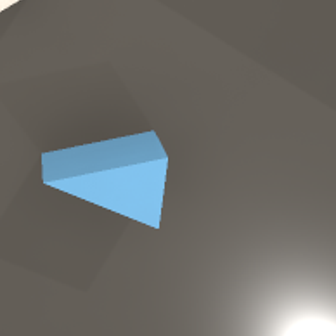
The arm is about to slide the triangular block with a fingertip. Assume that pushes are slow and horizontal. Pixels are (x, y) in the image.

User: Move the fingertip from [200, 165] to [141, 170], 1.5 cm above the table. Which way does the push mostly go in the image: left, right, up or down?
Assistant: left

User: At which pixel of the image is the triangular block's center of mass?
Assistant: [118, 174]

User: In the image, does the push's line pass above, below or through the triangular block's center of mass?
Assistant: Through it

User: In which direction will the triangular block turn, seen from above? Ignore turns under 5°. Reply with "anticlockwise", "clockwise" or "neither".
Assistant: neither
